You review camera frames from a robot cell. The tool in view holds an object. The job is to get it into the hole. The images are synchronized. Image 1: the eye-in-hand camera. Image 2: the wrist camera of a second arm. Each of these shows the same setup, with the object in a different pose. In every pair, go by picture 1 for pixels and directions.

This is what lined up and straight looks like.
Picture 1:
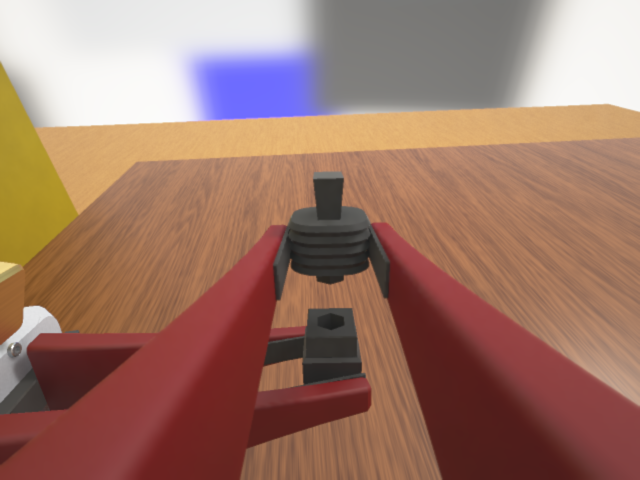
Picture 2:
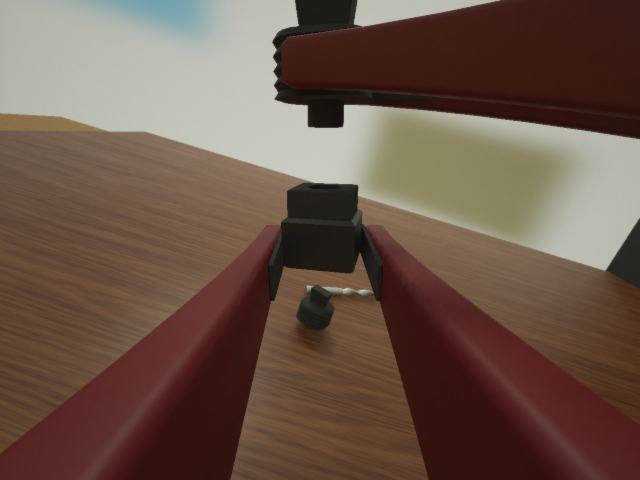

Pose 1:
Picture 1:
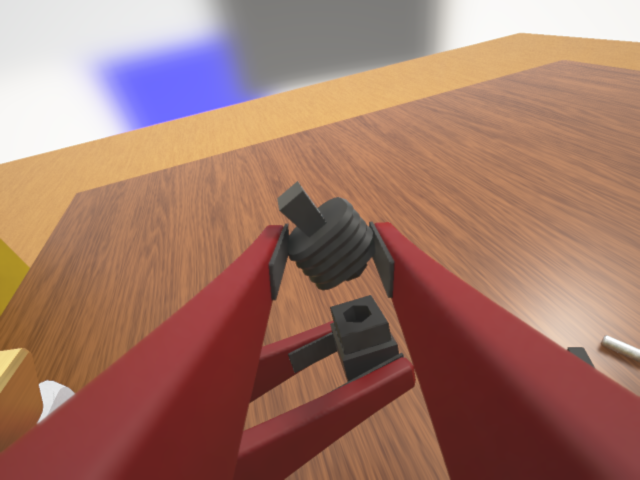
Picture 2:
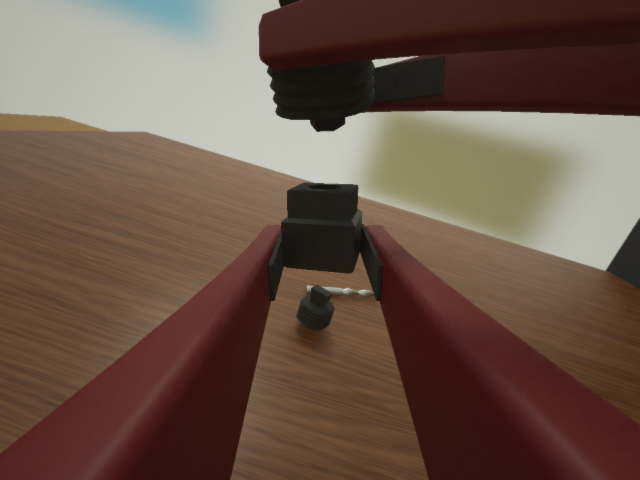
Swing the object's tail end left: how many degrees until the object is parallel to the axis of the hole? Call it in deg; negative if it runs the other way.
-26
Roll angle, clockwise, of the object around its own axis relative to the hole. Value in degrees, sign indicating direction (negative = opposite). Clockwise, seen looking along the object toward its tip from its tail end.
0
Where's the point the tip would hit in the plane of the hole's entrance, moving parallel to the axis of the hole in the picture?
(363, 312)
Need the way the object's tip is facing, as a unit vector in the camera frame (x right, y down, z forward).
[0.62, 0.70, 0.36]

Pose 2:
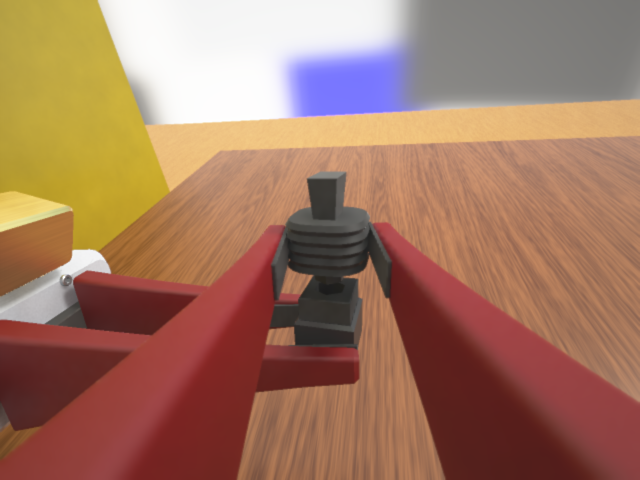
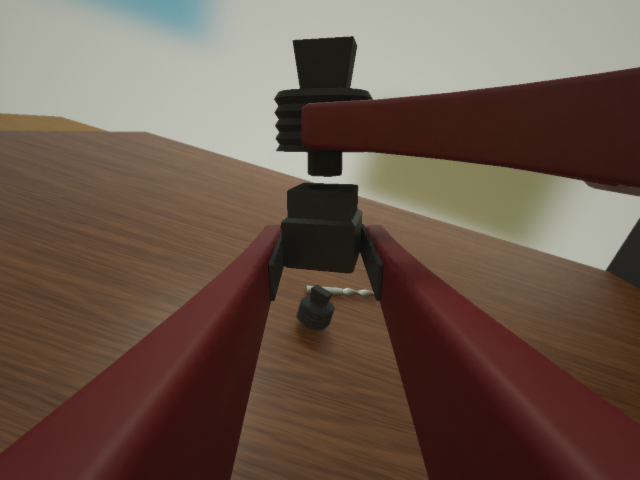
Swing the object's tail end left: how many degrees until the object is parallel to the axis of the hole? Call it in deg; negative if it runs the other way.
0
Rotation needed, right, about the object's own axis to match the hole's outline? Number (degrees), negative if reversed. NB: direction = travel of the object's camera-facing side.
0
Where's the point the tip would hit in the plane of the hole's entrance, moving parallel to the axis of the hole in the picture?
(330, 287)
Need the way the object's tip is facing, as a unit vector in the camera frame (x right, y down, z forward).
[0.03, 0.95, 0.32]
